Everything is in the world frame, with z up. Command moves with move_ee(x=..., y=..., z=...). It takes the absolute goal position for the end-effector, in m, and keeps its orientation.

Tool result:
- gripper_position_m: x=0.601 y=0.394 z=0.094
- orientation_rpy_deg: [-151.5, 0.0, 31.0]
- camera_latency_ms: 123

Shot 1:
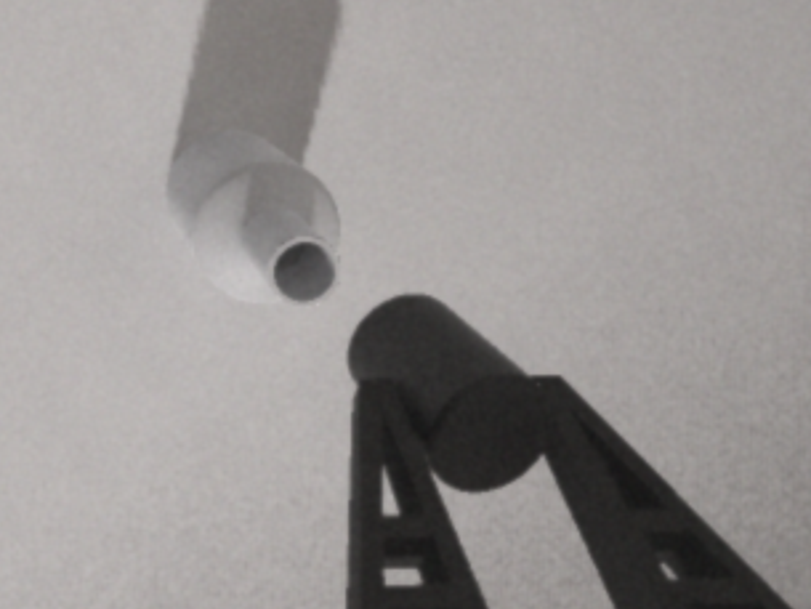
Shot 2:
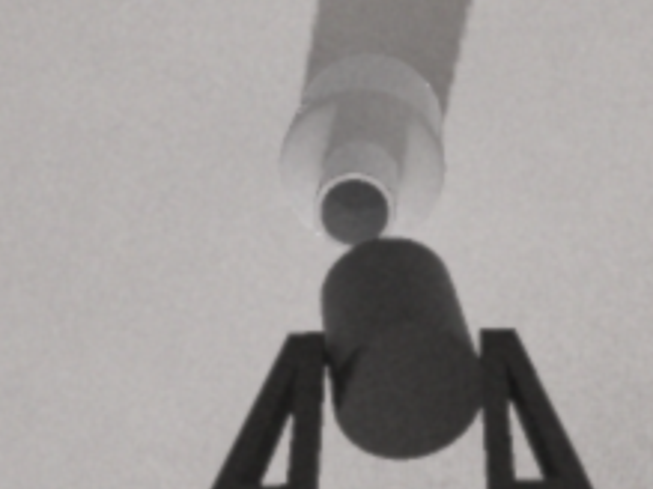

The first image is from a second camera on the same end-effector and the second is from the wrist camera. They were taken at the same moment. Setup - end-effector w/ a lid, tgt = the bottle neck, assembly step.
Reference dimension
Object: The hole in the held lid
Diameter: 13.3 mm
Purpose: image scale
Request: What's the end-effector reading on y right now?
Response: 0.394 m

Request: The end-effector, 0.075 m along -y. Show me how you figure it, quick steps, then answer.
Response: Now at x=0.601 y=0.394 z=0.094
Move by x=0.000 y=-0.075 z=0.000
x: 0.601 + 0.000 = 0.601
y: 0.394 - 0.075 = 0.319
z: 0.094 + 0.000 = 0.094
Final answer: move_ee(x=0.601, y=0.319, z=0.094)
